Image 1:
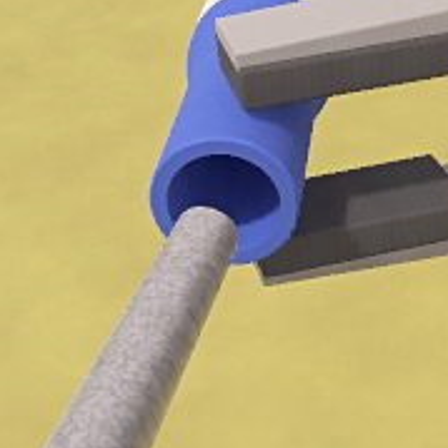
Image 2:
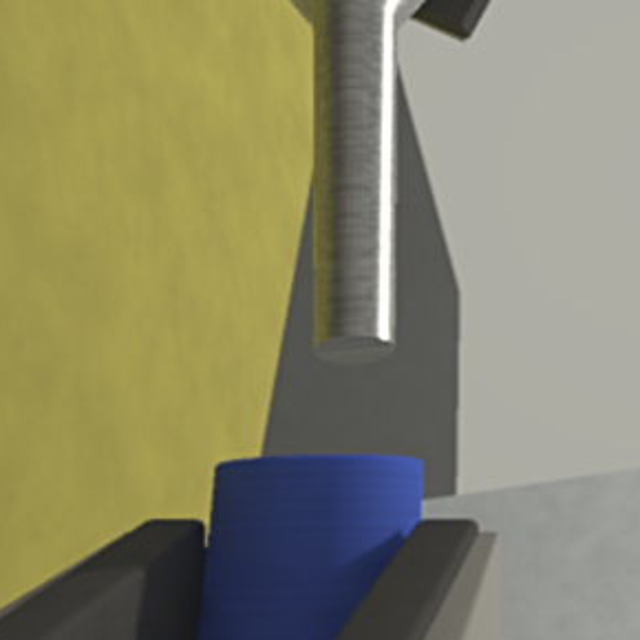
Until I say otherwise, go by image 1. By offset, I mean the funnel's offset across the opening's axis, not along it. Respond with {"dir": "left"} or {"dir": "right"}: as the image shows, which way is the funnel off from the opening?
{"dir": "left"}
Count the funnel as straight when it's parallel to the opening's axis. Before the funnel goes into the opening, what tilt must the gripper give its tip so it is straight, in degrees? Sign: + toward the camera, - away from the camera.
-9°
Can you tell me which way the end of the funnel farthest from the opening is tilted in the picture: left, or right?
Left
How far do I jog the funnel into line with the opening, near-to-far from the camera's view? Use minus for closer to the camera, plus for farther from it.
+2.8 mm
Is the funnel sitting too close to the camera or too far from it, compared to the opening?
Too close
